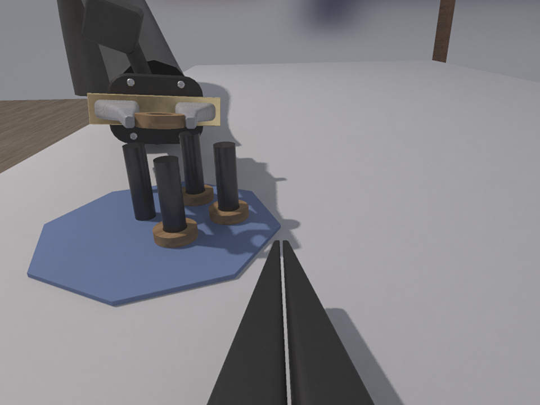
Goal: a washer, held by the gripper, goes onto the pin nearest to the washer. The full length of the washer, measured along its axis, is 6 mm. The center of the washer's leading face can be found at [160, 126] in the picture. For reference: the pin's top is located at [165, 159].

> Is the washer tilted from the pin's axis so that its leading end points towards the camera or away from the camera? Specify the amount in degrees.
towards, 7°
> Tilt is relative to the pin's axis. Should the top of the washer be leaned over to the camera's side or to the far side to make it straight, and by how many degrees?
To the camera's side, 7 degrees.
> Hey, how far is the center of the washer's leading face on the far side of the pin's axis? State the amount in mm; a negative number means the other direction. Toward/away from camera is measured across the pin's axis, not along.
5.2
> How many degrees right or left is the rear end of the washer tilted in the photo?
6° right.
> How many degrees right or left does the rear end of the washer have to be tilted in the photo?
6° left.
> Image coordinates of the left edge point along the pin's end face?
[152, 160]
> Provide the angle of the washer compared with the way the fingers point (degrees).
90°
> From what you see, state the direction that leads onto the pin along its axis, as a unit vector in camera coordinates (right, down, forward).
[0.02, 0.91, 0.41]
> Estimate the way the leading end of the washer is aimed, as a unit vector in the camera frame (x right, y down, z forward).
[-0.04, 0.96, 0.28]
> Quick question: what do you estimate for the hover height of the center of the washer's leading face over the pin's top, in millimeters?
15.9 mm
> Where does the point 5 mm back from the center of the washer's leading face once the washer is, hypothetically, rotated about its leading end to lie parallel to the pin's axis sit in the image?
[159, 116]
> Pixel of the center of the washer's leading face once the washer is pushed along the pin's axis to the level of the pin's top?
[164, 156]
